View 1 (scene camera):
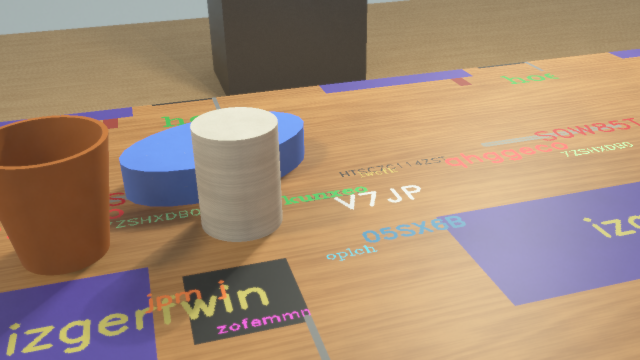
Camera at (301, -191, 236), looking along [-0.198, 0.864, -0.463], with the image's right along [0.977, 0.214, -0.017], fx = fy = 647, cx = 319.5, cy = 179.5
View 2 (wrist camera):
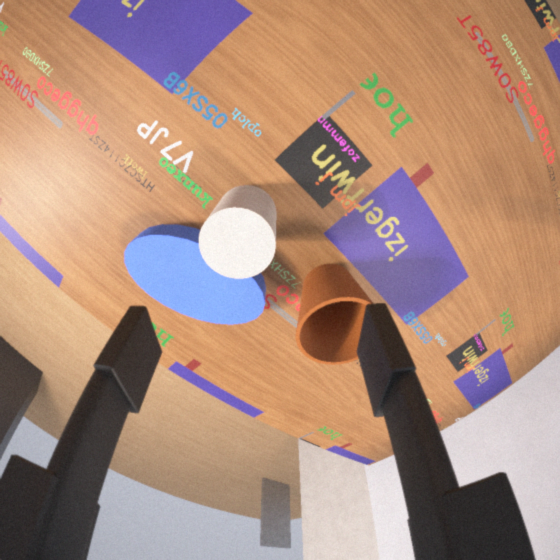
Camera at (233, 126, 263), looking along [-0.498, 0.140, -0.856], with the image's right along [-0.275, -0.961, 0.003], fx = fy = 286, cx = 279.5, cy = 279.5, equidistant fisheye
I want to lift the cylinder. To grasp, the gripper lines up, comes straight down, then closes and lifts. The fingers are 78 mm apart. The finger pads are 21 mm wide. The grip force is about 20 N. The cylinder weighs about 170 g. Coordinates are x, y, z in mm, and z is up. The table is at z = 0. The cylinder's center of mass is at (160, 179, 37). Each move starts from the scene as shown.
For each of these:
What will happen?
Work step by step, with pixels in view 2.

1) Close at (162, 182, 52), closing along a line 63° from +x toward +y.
Open fingertips: (188, 224) and (283, 240)
Their height above the table: 52 mm
Way in: clear.
The fingers overlap it by 22 mm from their tips.
Width at the pads: 56 mm
Once gripped, the pads press on it head-on.
Weight: about 170 g
Center of mass: (242, 227), 1 mm horizontally from the middle of where it's gripped
The pads can hold that.
Answer: It's held firmly, and lifts cleanly.

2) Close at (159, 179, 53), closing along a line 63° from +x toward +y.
Open fingertips: (192, 227) and (288, 243)
Their height above the table: 53 mm
Way in: clear.
The fingers overlap it by 21 mm from their tips.
Width at the pads: 56 mm
Once gripped, the pads press on it head-on.
Weight: about 170 g
Center of mass: (242, 227), 1 mm horizontally from the middle of where it's gripped
The pads can hold that.
Answer: It's held firmly, and lifts cleanly.

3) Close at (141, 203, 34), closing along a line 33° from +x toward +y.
Open fingertips: (189, 226) and (258, 276)
Their height above the table: 34 mm
Way in: clear.
The fingers overlap it by 40 mm from their tips.
They meet a corner or a slope.
That's too steep for friction to hold.
Answer: It slips out as the fingers close.
